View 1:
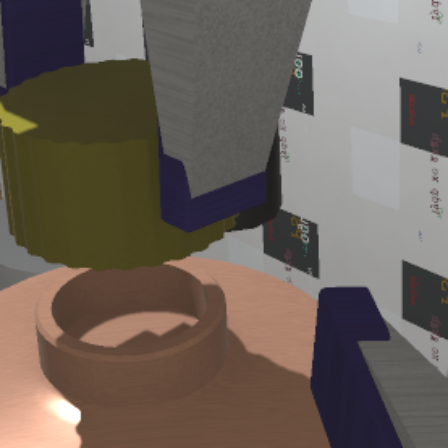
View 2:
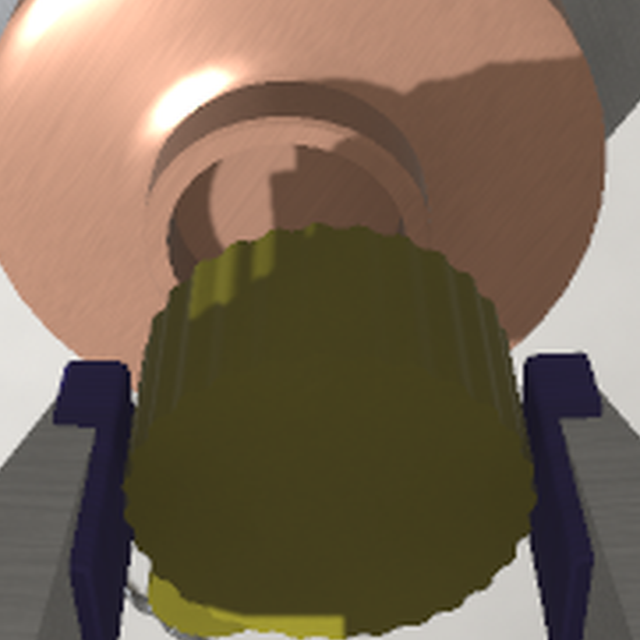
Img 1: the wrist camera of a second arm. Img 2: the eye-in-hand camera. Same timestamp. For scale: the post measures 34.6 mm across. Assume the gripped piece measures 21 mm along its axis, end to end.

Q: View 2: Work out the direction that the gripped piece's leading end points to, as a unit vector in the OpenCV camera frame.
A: [-0.04, -0.40, 0.92]
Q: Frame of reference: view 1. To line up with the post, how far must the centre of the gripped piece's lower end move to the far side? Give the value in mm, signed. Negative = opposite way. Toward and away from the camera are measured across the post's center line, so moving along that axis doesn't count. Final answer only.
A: 5.4
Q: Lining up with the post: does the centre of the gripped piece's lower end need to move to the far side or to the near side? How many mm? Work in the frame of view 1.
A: Far side, 5.4 mm
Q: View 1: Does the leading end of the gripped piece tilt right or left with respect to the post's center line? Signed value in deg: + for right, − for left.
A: 0
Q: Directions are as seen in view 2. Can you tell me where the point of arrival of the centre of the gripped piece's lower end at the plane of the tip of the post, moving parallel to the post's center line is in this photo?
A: [325, 267]
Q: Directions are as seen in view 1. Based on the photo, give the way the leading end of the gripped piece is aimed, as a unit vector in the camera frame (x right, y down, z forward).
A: [0.09, 0.96, 0.26]
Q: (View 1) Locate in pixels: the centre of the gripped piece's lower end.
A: [123, 211]
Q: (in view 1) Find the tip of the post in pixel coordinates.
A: [129, 301]
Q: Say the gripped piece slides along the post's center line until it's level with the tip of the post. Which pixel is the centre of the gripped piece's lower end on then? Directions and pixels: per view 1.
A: [132, 317]
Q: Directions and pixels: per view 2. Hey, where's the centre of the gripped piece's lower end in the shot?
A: [327, 375]
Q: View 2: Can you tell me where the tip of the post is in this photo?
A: [286, 247]
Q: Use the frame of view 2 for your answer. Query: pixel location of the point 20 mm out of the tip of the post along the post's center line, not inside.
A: [283, 353]
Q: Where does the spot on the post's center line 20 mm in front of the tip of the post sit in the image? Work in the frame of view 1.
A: [120, 199]
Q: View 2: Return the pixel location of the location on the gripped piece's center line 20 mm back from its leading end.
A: [329, 507]
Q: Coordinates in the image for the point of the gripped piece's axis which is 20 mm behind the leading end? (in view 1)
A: [113, 100]
